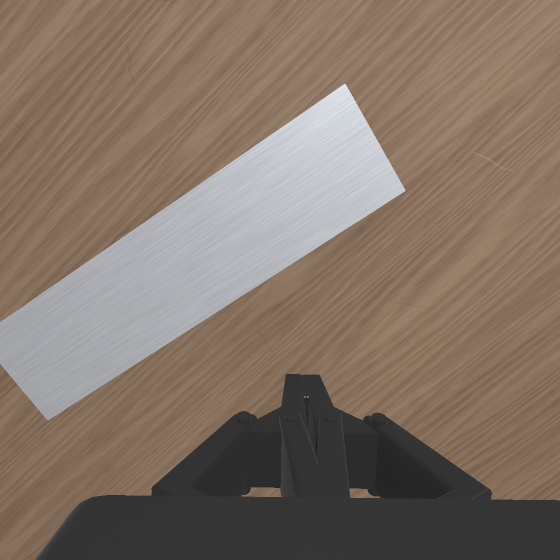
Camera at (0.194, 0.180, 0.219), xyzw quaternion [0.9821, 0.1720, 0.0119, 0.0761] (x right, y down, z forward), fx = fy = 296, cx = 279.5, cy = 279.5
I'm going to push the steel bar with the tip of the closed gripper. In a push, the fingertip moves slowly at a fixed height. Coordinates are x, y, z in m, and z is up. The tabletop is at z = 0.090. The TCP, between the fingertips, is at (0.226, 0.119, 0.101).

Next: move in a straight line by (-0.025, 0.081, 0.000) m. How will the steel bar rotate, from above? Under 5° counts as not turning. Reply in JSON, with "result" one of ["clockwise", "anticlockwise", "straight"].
{"result": "anticlockwise"}

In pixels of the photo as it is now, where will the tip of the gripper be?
(314, 190)

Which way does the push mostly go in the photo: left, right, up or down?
up

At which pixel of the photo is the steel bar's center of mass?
(194, 263)
